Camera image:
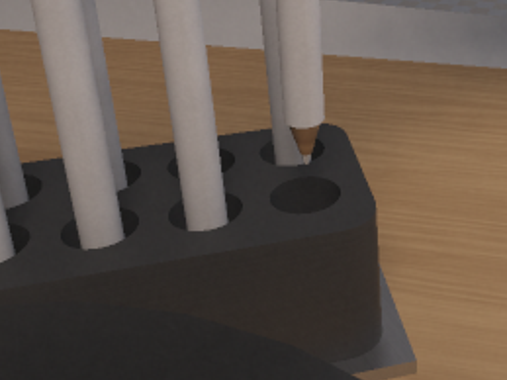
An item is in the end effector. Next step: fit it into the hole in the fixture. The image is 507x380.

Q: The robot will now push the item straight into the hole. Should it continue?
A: Yes. It's lined up and straight, so guide it straight in.
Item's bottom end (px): [306, 163]
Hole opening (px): [305, 194]
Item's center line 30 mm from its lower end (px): [300, 52]
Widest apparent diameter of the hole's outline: 71 px
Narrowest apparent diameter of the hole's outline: 37 px
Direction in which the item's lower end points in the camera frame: [-0.01, 0.91, 0.41]
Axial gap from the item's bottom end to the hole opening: 8 mm
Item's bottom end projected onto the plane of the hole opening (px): [309, 192]
